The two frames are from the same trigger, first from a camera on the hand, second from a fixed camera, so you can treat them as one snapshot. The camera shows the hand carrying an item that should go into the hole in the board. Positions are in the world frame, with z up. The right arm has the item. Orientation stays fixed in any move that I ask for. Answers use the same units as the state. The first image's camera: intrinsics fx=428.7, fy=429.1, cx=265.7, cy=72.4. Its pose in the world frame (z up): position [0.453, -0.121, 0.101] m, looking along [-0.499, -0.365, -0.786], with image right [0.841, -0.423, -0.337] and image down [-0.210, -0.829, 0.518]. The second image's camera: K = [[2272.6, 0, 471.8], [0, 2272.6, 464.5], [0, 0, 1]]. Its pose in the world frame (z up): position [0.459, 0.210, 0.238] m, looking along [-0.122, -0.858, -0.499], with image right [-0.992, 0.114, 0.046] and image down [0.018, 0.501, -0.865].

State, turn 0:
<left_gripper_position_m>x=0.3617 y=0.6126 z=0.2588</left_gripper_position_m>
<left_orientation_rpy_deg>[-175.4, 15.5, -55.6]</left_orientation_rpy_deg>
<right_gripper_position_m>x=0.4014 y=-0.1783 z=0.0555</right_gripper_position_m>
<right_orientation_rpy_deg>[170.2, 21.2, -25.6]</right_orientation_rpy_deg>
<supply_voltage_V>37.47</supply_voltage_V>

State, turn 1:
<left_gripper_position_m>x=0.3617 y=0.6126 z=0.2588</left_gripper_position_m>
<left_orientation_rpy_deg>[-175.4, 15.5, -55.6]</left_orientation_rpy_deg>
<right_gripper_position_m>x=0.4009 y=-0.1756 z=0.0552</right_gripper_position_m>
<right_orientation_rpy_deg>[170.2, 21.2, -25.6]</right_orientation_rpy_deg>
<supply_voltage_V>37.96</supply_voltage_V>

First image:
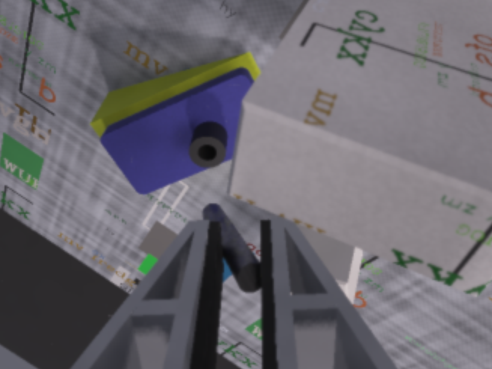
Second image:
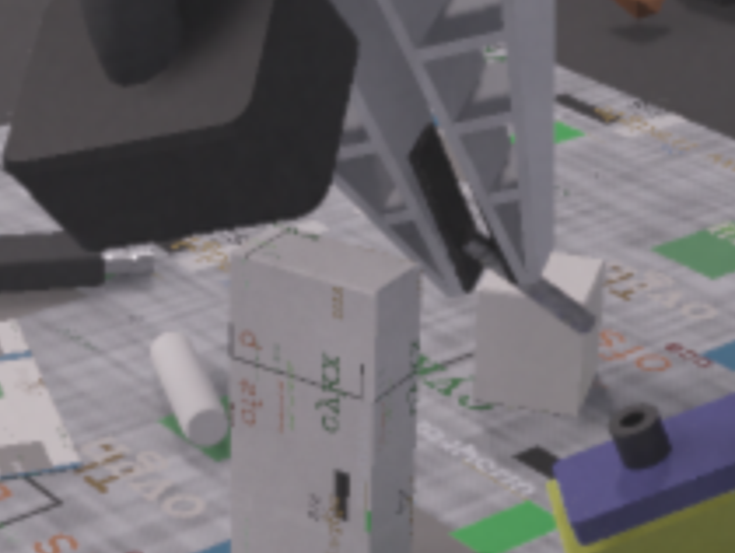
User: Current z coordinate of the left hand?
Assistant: 0.2588 m

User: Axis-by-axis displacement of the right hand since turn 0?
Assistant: x=-0.0005 y=0.0027 z=-0.0003

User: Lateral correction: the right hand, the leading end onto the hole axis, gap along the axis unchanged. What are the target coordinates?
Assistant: x=0.3993 y=-0.1715 z=0.0559

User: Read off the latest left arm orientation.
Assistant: [-175.4, 15.5, -55.6]

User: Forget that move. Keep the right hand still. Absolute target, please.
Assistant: x=0.4009 y=-0.1756 z=0.0552
